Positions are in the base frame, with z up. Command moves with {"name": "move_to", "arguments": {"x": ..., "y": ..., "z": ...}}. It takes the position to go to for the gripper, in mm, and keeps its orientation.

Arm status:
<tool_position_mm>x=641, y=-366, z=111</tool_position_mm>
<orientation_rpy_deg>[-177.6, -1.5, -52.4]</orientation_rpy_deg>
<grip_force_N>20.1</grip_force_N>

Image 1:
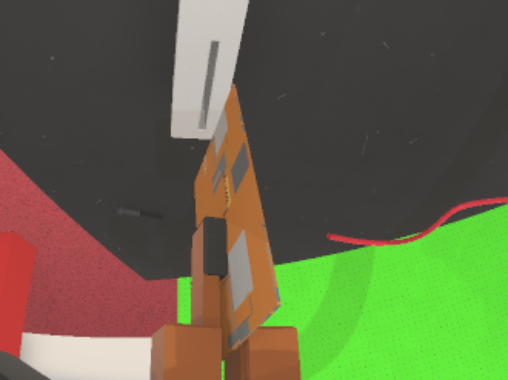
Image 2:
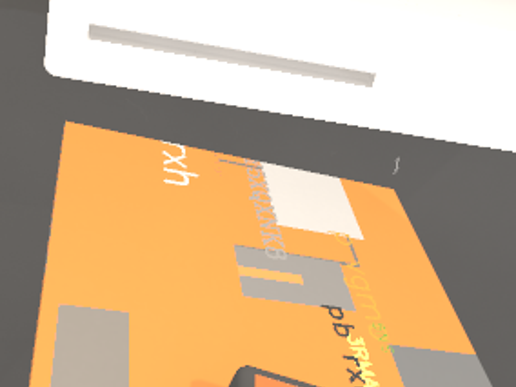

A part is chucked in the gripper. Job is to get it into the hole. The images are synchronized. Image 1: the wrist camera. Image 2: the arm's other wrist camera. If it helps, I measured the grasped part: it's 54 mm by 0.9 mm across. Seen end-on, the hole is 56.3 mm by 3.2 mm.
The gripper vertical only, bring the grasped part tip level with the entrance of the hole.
{"name": "move_to", "arguments": {"x": 641, "y": -366, "z": 80}}
